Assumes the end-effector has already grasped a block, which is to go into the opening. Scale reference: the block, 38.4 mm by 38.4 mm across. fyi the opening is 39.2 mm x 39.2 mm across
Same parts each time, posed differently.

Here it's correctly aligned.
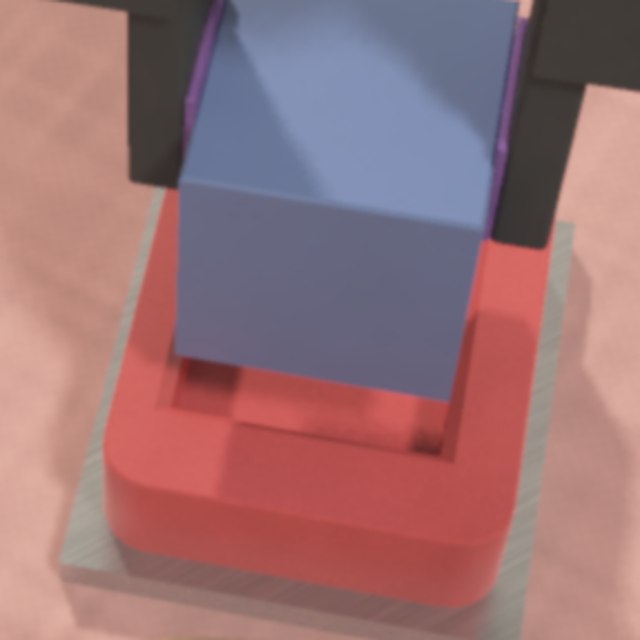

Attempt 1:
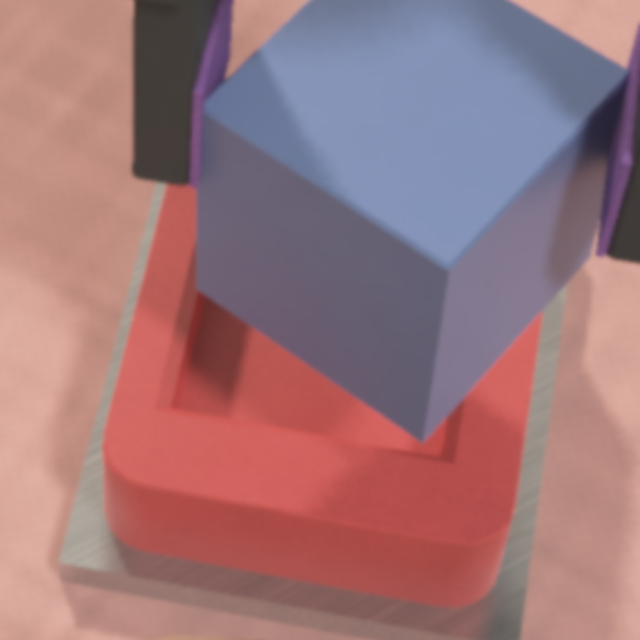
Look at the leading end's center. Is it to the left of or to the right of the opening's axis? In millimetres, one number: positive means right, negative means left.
8.5
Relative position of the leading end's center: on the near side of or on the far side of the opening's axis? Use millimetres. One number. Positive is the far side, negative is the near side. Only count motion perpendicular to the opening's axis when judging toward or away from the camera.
-6.9
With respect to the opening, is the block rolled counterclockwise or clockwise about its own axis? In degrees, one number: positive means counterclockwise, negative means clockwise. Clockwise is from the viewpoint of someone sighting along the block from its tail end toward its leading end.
-29
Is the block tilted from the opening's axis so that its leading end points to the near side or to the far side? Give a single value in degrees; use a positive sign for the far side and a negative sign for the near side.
1
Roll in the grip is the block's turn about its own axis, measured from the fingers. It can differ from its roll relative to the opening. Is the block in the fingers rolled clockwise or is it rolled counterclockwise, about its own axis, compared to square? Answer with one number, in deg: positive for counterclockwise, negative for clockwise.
-29
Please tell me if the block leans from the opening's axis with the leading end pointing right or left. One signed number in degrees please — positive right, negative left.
1
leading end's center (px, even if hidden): (393, 275)
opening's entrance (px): (327, 313)
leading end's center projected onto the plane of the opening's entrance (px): (380, 359)
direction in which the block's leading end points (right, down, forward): [0.03, 0.55, 0.84]
